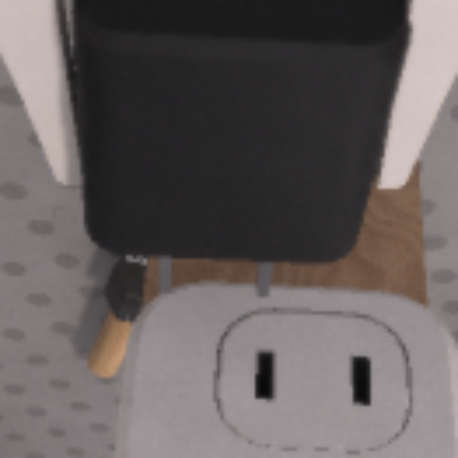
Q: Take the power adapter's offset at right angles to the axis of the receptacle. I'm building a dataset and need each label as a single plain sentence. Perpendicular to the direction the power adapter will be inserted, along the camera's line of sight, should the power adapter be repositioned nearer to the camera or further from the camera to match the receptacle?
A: It should be repositioned nearer to the camera.
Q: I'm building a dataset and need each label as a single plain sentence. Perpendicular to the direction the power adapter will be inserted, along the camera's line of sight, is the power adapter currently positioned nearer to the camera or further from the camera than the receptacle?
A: It is positioned further from the camera.
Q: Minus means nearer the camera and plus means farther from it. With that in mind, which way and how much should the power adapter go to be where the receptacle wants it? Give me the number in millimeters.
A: -9.0 mm
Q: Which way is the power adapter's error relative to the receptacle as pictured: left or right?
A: Left
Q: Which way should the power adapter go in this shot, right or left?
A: It should go right.
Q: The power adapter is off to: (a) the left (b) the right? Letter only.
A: a
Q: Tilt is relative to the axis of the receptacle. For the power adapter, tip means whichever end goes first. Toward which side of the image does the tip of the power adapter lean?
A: Left
